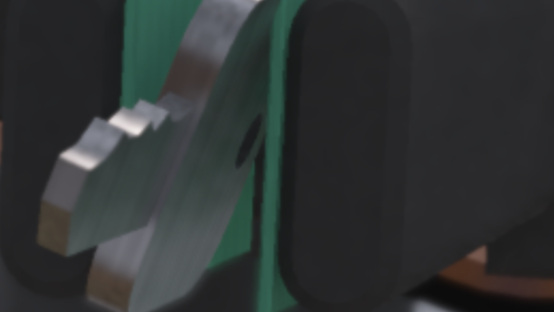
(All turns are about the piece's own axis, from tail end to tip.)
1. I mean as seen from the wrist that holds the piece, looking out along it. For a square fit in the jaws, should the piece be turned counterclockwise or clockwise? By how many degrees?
Clockwise, 19.7°
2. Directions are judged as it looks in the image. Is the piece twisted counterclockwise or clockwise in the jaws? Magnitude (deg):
Clockwise, 19.7°
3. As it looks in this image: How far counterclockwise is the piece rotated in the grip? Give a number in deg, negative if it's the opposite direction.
-19.7
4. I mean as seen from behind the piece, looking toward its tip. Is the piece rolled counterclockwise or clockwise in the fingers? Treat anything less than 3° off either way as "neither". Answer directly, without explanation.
Counterclockwise
